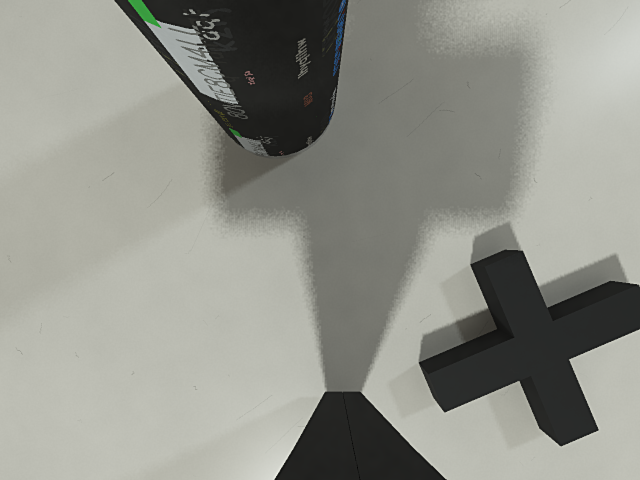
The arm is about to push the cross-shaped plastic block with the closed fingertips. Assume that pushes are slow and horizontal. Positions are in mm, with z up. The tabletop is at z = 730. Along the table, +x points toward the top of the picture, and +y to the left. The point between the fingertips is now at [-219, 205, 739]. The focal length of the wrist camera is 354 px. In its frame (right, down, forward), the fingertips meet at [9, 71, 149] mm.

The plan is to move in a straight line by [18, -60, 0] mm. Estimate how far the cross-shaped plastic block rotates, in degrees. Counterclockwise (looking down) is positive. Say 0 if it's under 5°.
0

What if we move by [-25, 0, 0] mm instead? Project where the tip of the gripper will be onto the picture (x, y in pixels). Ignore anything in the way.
[342, 466]

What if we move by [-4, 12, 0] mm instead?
[313, 416]

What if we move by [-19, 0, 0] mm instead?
[341, 452]

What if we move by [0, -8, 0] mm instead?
[361, 408]
